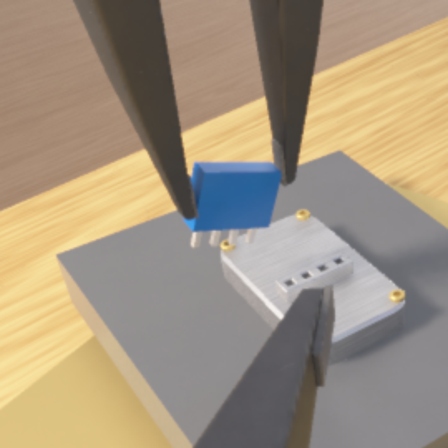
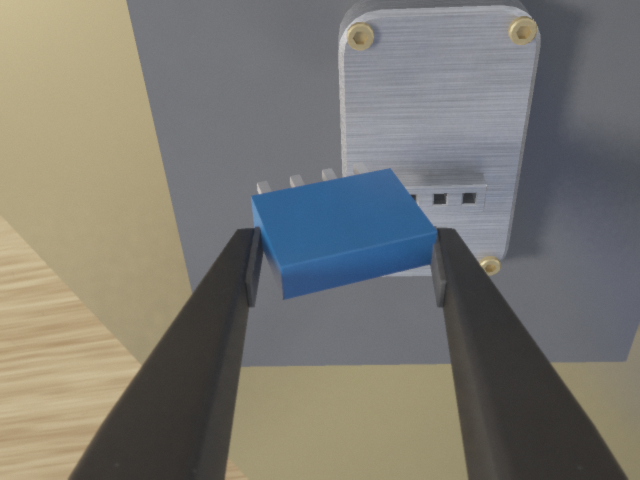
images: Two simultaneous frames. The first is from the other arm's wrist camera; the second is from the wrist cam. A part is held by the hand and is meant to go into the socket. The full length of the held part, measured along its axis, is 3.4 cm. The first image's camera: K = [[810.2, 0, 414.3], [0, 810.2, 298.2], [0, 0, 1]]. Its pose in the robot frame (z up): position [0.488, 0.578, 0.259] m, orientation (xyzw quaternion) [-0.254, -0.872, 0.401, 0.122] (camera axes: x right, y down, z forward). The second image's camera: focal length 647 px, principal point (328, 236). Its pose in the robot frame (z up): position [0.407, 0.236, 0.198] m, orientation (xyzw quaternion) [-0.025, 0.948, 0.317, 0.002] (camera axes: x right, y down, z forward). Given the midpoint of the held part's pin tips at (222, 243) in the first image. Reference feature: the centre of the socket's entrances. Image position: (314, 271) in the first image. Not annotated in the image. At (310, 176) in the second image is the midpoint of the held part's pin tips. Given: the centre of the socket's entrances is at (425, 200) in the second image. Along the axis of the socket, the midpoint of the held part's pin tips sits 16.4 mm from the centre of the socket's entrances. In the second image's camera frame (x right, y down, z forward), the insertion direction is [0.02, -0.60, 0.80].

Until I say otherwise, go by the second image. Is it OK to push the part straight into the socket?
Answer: No. Tilt the part's tail end 19 degrees left and 4 degrees closer to the camera, pivoting on its leading end. Move the part 29 mm right and 20 mm farther from the camera. Then guide it straight in.
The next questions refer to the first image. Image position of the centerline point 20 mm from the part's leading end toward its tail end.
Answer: (232, 199)
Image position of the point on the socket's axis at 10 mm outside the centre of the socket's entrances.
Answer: (313, 251)
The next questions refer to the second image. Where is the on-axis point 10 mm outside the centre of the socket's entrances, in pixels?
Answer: (429, 221)
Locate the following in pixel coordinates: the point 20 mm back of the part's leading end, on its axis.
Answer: (338, 224)
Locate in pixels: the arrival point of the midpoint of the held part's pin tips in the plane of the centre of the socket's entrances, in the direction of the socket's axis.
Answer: (313, 143)
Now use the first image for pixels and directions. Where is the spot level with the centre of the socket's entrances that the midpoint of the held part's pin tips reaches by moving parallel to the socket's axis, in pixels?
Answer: (228, 275)
